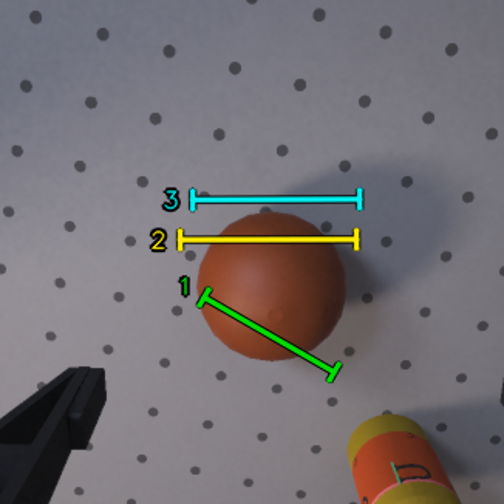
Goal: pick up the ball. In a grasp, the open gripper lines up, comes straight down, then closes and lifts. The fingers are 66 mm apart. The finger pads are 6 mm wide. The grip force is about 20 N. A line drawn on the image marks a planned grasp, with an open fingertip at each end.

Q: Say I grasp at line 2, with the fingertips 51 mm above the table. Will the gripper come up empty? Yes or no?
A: Yes
